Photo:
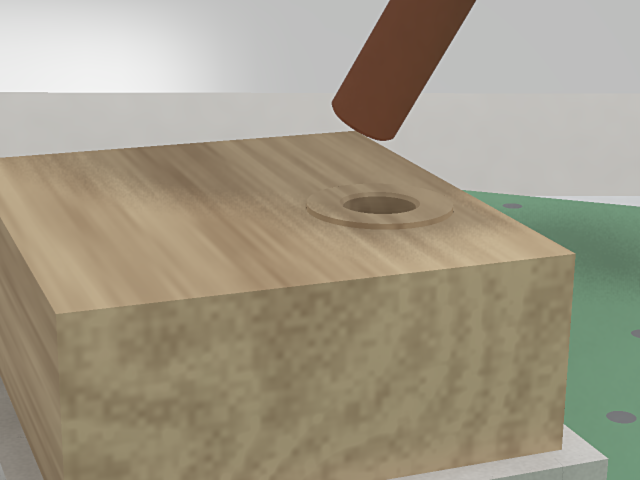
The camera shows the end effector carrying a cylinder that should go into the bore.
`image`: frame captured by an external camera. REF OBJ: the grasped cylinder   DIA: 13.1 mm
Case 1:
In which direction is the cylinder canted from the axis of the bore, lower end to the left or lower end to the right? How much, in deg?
Left, 28 degrees

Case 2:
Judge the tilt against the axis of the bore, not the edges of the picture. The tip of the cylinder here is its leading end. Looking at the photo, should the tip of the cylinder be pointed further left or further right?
It should be pointed further right.

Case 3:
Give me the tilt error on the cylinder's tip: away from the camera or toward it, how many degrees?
Away from the camera, 6°
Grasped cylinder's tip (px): [360, 123]
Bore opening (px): [379, 202]
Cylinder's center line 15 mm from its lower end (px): [401, 53]
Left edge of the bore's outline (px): [343, 201]
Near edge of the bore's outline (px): [379, 212]
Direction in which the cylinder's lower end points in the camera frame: [-0.47, 0.80, 0.37]
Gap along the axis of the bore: 15.4 mm
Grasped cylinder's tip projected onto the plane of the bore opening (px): [359, 204]
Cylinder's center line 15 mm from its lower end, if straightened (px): [362, 40]
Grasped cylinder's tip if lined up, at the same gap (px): [381, 121]
